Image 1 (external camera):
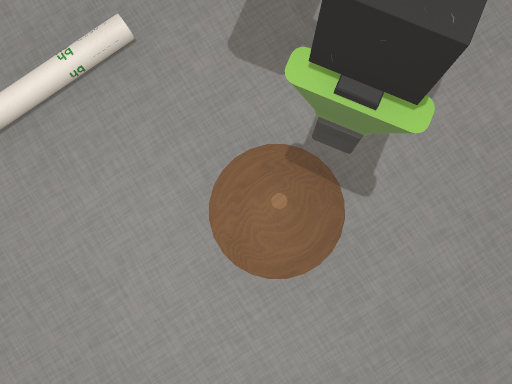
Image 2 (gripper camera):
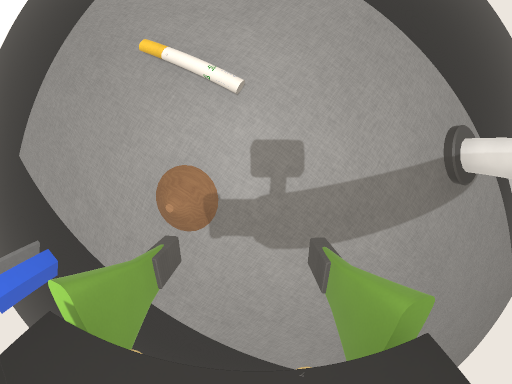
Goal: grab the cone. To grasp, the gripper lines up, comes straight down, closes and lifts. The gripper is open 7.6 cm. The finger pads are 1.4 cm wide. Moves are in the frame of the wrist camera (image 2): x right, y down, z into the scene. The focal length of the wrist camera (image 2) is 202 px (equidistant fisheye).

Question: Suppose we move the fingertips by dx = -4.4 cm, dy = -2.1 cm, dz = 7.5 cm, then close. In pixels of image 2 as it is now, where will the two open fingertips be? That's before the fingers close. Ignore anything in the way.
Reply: (166, 205) and (242, 206)

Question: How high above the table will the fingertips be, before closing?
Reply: 2.0 cm

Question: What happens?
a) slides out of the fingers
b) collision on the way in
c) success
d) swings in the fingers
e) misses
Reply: b

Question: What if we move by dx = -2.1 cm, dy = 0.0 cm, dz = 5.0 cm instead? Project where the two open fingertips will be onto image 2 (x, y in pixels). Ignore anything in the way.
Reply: (178, 232) and (268, 234)

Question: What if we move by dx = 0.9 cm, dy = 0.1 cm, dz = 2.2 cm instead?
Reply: (203, 242) and (312, 242)
